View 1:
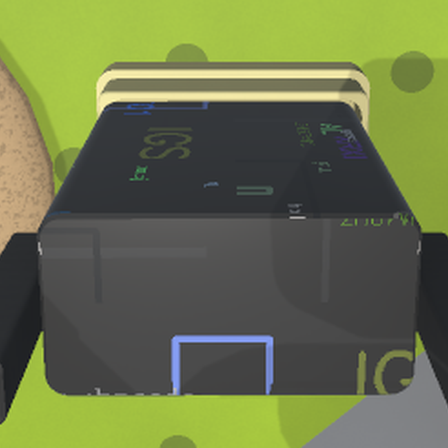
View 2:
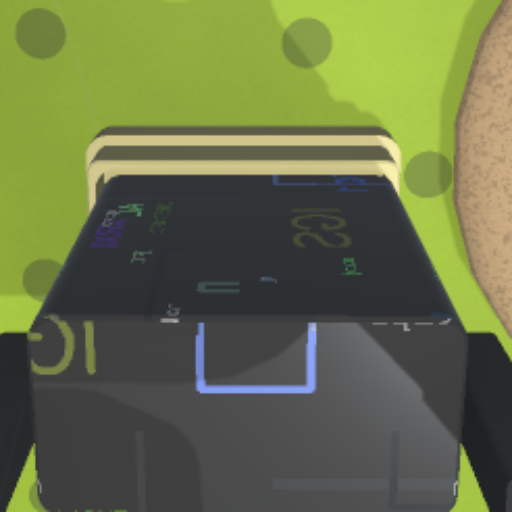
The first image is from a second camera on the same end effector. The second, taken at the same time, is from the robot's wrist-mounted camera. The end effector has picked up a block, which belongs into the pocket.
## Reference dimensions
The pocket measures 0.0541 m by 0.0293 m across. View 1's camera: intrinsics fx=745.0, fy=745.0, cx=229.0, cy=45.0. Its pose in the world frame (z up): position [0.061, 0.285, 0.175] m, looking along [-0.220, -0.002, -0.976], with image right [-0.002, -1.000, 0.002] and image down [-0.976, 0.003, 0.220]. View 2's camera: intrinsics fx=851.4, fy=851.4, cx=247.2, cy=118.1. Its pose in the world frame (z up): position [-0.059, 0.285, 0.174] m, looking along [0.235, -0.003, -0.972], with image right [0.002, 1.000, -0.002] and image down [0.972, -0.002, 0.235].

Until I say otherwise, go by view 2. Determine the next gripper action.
Move the block 1.1 mm to the left. Then guide it straight in.

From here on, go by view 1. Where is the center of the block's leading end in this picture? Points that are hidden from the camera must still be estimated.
[228, 164]

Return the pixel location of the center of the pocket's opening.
[233, 165]

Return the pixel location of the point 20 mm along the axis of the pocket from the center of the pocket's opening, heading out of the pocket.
[234, 205]

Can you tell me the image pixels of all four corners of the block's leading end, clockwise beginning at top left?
[103, 103], [352, 103], [348, 223], [108, 224]

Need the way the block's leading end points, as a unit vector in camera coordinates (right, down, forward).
[-0.01, -0.21, 0.98]

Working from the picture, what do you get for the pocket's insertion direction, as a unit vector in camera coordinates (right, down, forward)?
[0.00, -0.22, 0.98]

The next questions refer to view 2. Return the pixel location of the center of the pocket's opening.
[243, 244]

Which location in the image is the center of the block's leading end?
[249, 246]

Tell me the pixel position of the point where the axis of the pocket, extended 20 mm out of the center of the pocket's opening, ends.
[242, 291]

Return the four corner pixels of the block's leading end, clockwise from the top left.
[106, 176], [392, 177], [386, 314], [112, 313]

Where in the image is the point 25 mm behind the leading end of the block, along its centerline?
[248, 309]

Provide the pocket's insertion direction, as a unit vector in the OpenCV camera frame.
[0.00, -0.23, 0.97]

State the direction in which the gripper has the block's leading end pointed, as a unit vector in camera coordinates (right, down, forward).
[0.01, -0.25, 0.97]

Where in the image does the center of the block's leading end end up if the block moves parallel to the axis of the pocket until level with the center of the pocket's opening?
[249, 246]

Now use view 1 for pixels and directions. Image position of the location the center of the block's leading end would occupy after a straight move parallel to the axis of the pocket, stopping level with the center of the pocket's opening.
[228, 164]

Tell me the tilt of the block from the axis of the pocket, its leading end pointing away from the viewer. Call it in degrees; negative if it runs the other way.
1
